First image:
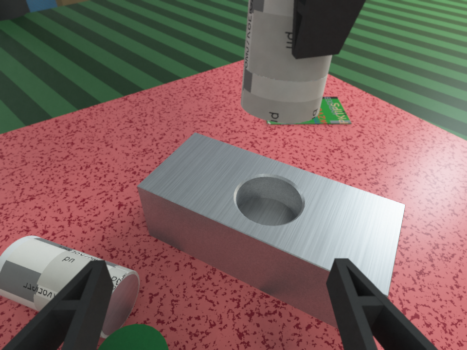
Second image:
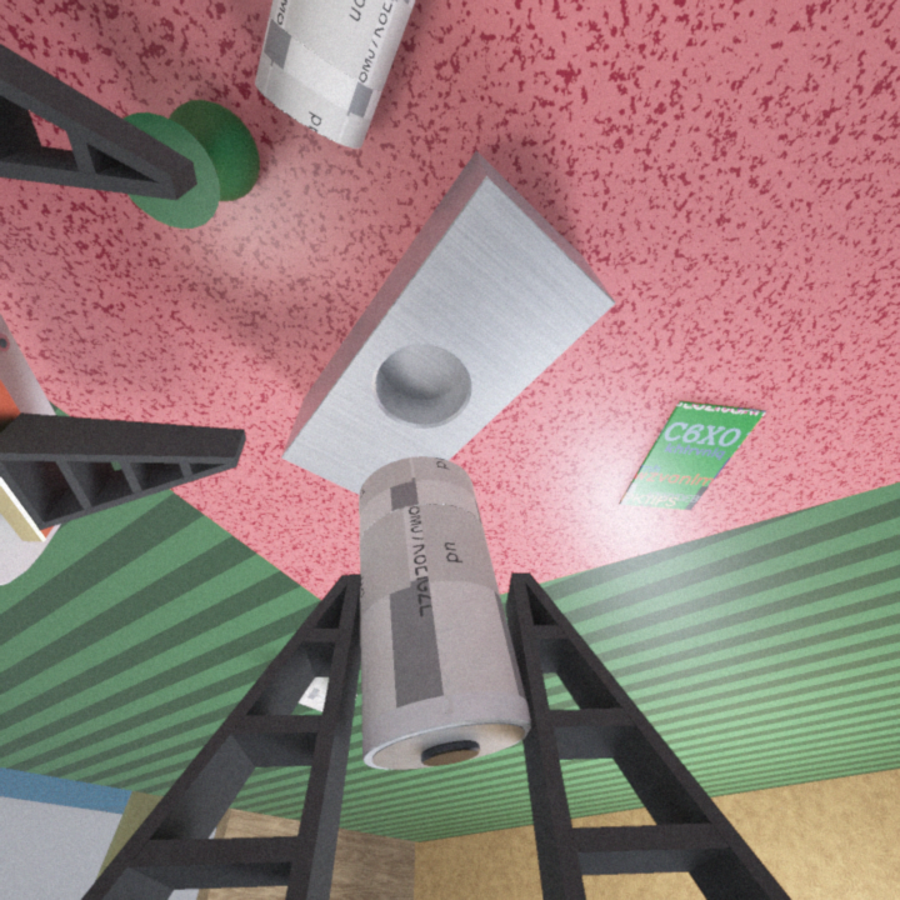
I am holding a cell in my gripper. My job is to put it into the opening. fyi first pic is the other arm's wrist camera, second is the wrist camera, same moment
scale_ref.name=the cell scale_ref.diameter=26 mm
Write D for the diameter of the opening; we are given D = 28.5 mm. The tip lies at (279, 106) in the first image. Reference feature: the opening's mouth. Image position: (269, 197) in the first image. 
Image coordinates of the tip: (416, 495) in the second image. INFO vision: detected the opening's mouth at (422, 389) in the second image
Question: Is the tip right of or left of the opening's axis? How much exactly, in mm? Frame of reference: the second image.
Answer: 0.1 mm left

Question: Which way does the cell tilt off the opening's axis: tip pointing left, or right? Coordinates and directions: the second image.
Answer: Left

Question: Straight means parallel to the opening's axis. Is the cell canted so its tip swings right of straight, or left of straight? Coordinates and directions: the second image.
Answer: Left

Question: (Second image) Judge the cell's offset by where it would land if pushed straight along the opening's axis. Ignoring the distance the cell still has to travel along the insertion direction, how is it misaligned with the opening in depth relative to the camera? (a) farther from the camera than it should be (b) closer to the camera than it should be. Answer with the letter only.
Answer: b

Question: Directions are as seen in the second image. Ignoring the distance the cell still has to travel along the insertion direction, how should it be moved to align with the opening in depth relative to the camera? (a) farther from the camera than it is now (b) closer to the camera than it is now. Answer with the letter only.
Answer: a
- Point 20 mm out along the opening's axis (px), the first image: (274, 162)
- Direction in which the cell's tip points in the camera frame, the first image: [-0.06, 0.82, 0.57]
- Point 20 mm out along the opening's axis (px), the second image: (420, 430)
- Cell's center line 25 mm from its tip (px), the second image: (430, 596)
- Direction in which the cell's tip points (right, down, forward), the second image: [-0.16, -0.71, 0.69]
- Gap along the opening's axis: 44.8 mm
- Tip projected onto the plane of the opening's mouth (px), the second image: (421, 386)
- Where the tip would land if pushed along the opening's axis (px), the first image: (266, 198)

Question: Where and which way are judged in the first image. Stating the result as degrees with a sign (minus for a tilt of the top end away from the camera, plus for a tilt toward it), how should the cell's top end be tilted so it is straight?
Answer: +8°
